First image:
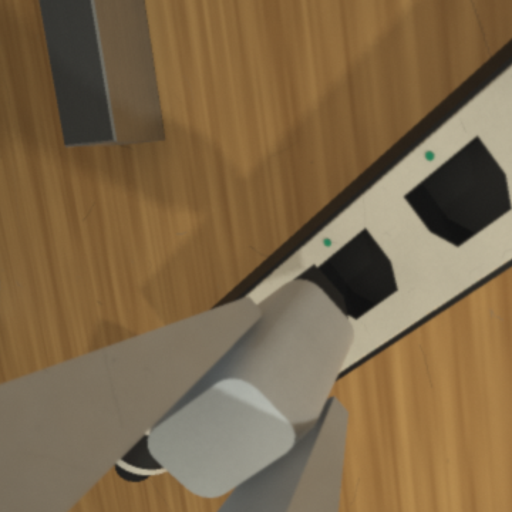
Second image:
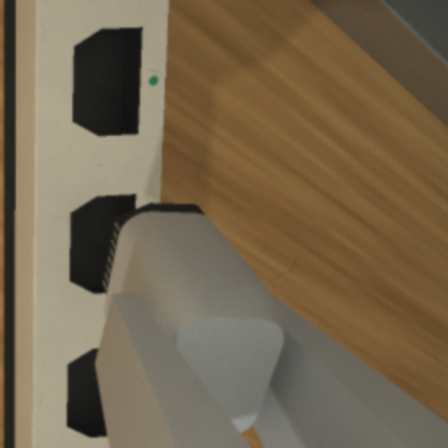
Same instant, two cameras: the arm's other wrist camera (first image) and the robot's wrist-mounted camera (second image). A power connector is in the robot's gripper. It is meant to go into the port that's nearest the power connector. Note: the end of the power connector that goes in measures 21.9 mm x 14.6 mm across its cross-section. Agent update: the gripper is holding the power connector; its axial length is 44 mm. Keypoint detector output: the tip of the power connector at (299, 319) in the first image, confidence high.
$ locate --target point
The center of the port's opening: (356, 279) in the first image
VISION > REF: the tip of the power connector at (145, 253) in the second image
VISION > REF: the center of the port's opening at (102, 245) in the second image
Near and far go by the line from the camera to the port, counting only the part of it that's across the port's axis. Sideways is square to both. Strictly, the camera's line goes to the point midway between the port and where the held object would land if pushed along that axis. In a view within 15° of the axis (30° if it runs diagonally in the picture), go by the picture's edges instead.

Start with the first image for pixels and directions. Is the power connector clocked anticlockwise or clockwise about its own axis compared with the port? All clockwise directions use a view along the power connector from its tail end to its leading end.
Clockwise

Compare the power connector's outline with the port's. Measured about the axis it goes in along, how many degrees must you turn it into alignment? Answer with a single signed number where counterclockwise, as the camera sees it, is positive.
+3 degrees

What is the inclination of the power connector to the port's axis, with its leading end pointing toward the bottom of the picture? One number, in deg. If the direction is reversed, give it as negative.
-11

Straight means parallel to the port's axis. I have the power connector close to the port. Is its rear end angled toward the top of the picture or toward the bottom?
Bottom

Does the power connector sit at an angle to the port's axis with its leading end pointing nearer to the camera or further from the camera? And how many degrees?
19° further

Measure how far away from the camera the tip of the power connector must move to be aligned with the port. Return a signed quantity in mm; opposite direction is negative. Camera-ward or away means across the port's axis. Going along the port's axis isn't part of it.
-1

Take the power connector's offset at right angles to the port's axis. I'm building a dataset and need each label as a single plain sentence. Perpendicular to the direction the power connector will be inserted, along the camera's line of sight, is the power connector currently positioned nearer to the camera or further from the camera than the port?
It is positioned further from the camera.
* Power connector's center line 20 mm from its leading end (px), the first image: (269, 365)
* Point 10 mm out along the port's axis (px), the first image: (331, 296)
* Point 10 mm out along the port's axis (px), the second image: (122, 250)
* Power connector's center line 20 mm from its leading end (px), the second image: (173, 302)
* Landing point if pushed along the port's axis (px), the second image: (102, 241)
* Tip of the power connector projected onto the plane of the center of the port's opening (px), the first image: (353, 280)
